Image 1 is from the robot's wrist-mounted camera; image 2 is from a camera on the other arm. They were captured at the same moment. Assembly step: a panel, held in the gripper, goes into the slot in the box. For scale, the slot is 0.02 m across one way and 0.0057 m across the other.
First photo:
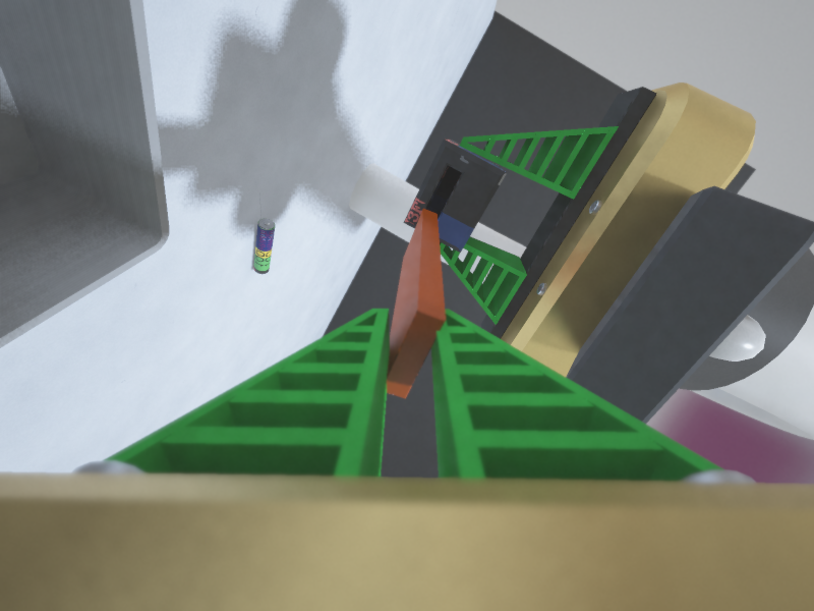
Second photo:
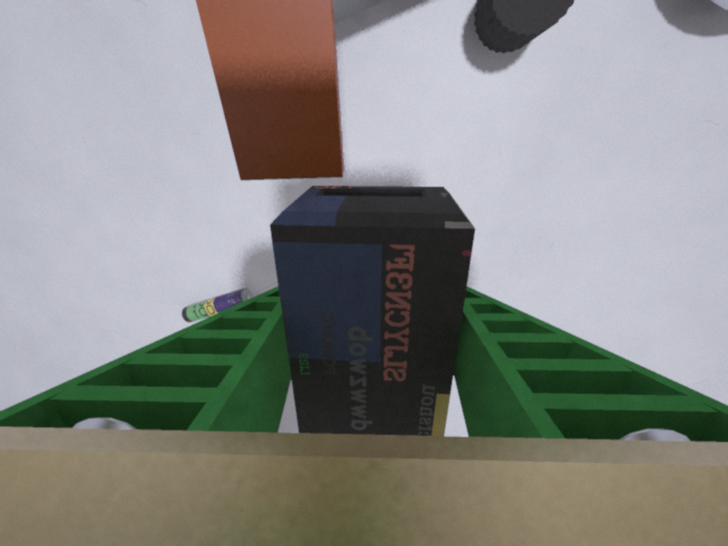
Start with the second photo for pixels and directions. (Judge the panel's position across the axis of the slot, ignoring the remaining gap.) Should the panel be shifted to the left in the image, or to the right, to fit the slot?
It should be shifted to the right.

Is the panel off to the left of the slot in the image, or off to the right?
It's off to the left.

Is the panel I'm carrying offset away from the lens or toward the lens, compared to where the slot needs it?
It's offset away from the lens.

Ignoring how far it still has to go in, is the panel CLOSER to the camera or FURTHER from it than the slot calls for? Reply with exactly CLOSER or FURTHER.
FURTHER

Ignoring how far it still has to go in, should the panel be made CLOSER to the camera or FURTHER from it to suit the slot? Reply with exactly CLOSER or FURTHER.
CLOSER

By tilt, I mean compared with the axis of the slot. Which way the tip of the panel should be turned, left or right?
It should be turned to the left.

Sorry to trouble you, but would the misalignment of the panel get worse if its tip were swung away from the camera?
Yes

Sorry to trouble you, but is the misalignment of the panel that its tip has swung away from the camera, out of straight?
Yes

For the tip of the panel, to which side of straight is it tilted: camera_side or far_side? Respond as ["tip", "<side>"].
["tip", "far_side"]
